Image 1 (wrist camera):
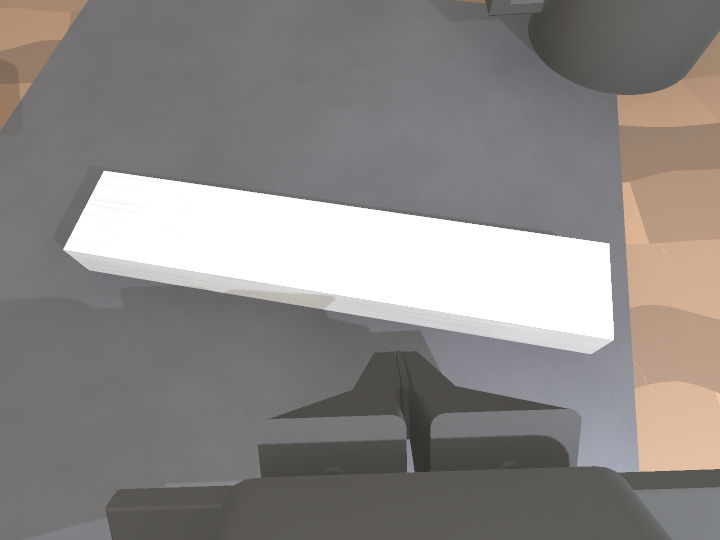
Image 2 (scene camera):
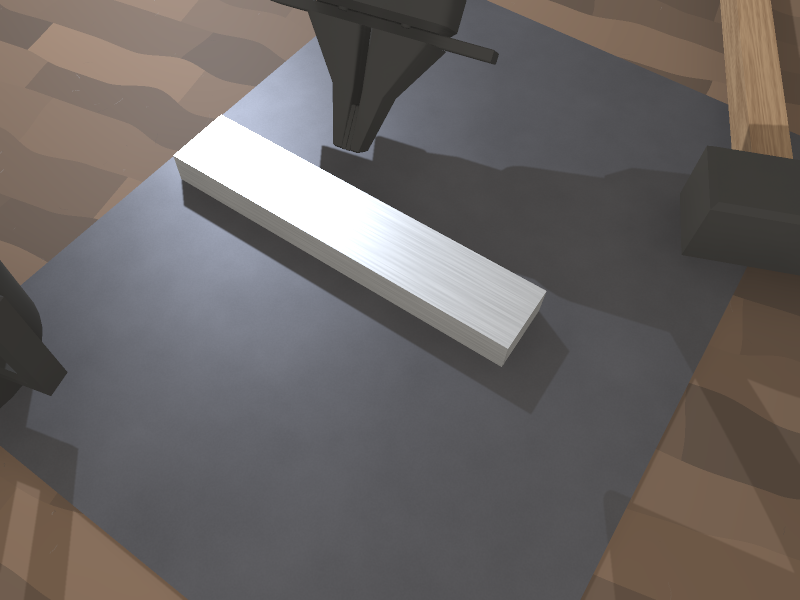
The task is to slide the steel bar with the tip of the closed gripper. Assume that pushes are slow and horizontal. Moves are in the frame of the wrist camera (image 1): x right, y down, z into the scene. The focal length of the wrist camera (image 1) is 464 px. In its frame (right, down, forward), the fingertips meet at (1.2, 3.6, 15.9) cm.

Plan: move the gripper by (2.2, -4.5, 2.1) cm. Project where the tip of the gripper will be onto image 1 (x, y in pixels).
(448, 247)

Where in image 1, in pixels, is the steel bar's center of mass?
(334, 257)

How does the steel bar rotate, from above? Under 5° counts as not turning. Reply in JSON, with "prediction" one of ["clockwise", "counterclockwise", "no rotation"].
{"prediction": "counterclockwise"}
